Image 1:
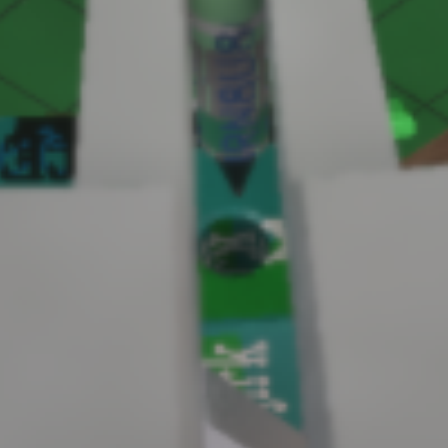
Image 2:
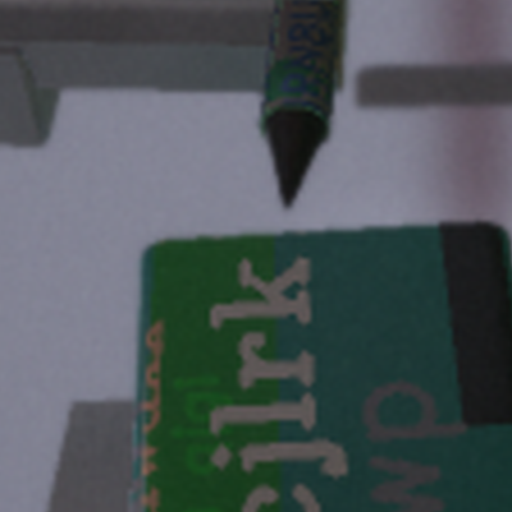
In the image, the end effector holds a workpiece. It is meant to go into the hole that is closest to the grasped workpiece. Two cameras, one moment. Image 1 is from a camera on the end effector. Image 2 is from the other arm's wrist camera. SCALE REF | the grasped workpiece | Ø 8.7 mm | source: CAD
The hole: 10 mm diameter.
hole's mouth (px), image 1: (233, 242)
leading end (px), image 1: (238, 194)
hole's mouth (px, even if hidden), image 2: (279, 290)
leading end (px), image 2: (287, 207)
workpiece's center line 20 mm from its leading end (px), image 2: (300, 76)
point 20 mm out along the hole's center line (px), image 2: (275, 148)
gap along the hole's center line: 10 mm
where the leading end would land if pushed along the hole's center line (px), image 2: (289, 283)
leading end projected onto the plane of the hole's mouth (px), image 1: (240, 234)

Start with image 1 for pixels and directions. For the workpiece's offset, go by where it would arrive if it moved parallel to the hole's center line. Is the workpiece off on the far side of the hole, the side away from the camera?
Yes

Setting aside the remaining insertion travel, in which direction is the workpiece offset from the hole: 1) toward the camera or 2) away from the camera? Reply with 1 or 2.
2

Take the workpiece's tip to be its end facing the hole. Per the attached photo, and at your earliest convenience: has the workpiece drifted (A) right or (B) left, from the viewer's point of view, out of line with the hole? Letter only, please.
A

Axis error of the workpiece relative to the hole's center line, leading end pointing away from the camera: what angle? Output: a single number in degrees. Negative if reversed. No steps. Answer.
-6

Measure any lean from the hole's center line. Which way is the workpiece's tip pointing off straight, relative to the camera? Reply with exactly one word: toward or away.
toward

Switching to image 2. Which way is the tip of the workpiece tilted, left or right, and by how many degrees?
Left, 6 degrees
